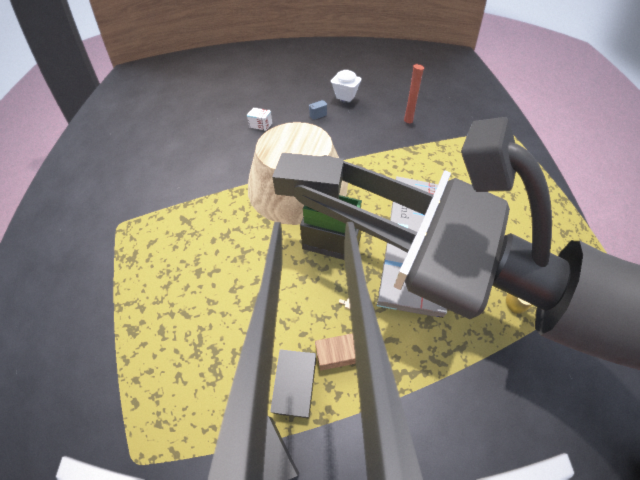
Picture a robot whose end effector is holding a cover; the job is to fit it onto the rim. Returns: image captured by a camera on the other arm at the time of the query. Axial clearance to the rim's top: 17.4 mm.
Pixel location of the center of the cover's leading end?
(309, 185)
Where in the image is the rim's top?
(332, 204)
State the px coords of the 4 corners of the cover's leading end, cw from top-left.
(283, 170), (342, 176), (338, 202), (275, 194)
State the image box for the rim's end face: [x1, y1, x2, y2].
[302, 188, 362, 221]
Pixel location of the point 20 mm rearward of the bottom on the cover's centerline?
(308, 168)
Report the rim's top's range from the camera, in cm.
28.8 cm
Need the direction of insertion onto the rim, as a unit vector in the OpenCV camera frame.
[0.01, 0.55, 0.84]
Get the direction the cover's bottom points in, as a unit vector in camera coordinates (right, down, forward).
[0.01, 0.55, 0.84]
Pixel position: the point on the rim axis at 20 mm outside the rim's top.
(333, 188)
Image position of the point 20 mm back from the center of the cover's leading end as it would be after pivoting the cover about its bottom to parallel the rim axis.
(308, 168)
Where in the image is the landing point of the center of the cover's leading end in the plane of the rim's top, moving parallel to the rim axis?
(310, 199)
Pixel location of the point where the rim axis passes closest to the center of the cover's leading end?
(332, 190)
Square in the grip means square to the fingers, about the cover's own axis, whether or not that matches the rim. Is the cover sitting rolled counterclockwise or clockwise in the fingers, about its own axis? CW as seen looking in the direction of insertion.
Counterclockwise
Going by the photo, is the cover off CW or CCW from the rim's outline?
It's off 8° CCW.
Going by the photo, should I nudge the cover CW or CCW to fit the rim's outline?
Nudge it 8° CW.
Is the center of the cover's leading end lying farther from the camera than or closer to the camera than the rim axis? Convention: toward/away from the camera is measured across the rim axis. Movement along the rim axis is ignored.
Farther
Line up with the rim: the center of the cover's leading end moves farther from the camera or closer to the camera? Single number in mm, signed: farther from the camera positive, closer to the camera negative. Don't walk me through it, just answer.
-6.3
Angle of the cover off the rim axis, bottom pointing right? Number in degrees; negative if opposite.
0
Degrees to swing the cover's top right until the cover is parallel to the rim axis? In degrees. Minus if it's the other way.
0
